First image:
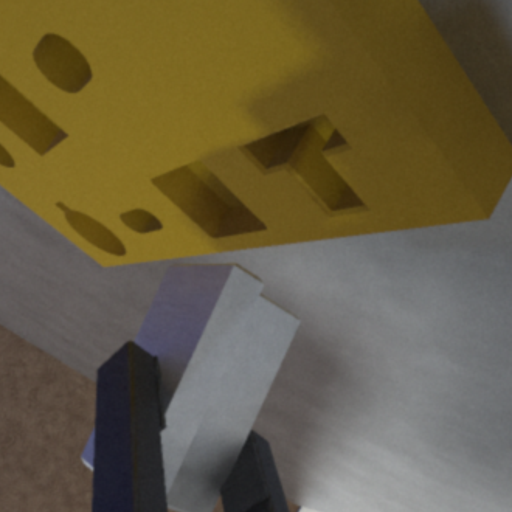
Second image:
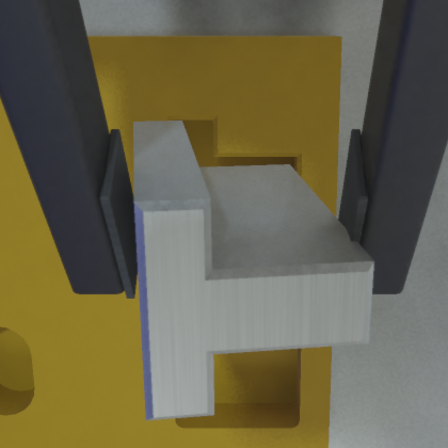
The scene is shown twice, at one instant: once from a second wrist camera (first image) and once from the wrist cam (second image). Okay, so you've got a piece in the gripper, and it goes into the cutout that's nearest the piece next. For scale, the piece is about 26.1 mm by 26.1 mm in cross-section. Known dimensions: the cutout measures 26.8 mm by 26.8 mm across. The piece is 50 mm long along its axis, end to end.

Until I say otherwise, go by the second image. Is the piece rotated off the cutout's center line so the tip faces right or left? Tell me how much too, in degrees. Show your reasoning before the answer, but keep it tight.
Tip at (213, 194)
30 mm back along its center line: (236, 253)
If it were straight, that would be at (201, 243)
The difference has a component of 34.6 px right
At about 7.45 px/mm, that's 34.6 / 7.45 = 4.6 mm
Its tail end leans asin(4.6 / 30) = 9° that way, so its tip points left
=> Left, 9°

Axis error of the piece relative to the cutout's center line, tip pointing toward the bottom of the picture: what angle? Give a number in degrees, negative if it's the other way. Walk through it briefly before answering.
Tip at (213, 194)
30 mm back along its center line: (236, 253)
If it were straight, that would be at (201, 243)
The difference has a component of 11.0 px toward the bottom of the picture
At about 7.15 px/mm, that's 11.0 / 7.15 = 1.5 mm
Its tail end leans asin(1.5 / 30) = 3° that way, so its tip points toward the top of the picture
=> -3

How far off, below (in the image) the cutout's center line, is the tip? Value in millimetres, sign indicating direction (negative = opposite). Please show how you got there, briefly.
Tip at (213, 194), cutout at (235, 182)
Gap along the axis ≈ 34.5 mm
Pushed straight in, it lands at (222, 160)
Its miss has a component of 22.2 px toward the top of the picture
Scale that way ≈ 4.55 px/mm
Offset = 22.2 / 4.55 = 4.9 mm
=> -4.9

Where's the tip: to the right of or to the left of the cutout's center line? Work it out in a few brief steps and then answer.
Tip at (213, 194), cutout at (235, 182)
Gap along the axis ≈ 34.5 mm
Pushed straight in, it lands at (222, 160)
Its miss has a component of 12.8 px left
Scale that way ≈ 4.6 px/mm
Offset = 12.8 / 4.6 = 2.8 mm
=> Left

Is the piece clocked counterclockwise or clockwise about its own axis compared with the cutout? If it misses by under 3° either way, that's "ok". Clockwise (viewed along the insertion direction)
ok

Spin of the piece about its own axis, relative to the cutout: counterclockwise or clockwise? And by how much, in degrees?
0°
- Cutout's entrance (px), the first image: (313, 174)
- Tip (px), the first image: (245, 290)
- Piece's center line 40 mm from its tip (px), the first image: (168, 457)
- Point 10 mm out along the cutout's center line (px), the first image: (293, 209)
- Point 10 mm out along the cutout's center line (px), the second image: (234, 192)
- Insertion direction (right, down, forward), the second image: [0.00, -0.29, 0.96]
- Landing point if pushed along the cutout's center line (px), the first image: (322, 162)
